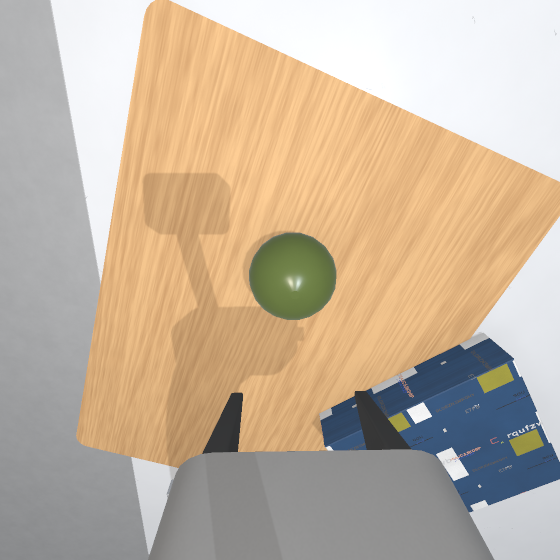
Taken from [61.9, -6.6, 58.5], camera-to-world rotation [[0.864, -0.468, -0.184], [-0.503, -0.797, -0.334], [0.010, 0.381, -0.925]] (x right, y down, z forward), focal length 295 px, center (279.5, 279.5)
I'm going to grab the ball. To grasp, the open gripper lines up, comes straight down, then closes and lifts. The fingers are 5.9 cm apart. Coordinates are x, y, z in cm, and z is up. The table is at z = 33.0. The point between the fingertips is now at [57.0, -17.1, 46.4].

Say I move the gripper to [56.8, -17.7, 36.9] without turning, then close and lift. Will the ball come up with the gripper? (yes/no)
no

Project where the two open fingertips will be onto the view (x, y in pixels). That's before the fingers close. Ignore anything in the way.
[256, 315] and [327, 314]
